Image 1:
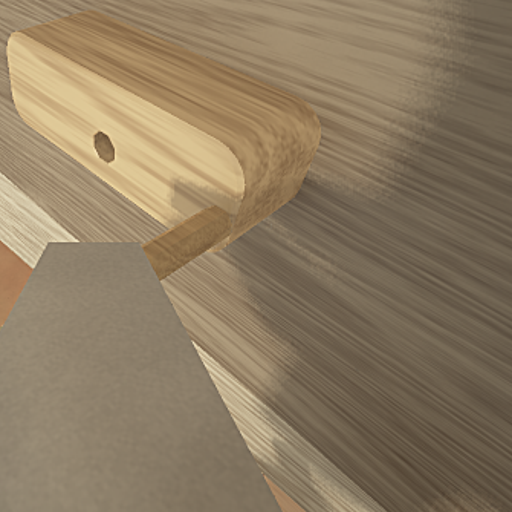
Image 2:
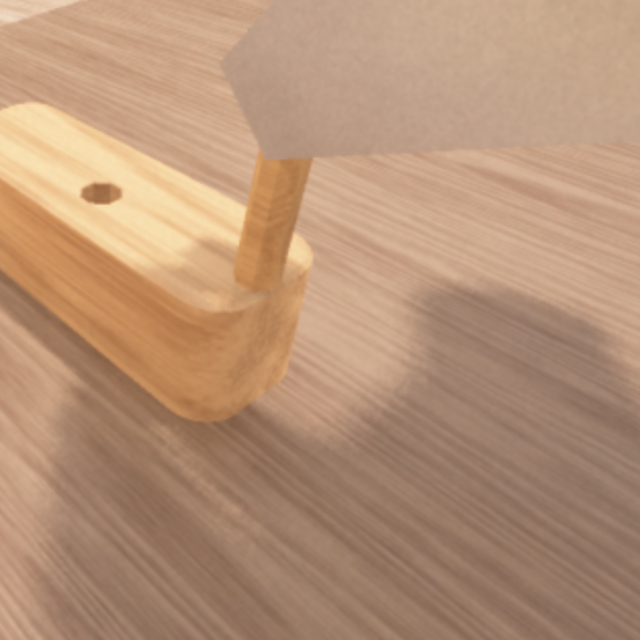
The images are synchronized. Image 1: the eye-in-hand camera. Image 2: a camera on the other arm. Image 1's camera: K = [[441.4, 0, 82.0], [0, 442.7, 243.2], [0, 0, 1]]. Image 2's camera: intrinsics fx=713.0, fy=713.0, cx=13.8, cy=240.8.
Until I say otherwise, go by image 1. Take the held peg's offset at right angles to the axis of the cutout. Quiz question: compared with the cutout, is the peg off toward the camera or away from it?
Toward it
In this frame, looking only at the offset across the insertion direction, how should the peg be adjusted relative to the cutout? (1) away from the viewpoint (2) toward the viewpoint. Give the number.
1
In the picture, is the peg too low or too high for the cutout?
It's too low in the picture.
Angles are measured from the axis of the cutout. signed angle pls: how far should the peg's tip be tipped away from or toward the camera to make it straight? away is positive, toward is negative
-3°
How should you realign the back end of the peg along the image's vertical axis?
Tilt it down
